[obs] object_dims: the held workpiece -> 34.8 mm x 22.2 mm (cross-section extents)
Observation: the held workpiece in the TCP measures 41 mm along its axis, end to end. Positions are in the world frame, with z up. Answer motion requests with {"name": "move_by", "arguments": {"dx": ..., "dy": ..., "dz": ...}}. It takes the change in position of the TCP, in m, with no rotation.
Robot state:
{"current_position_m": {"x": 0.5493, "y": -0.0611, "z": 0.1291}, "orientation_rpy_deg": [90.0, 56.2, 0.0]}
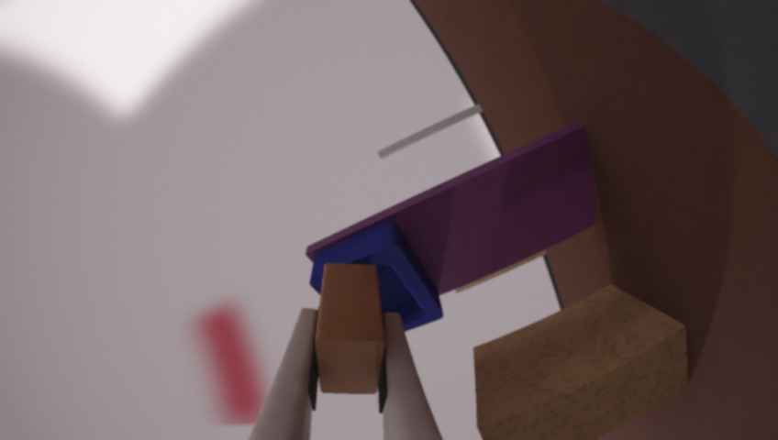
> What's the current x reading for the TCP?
0.5493
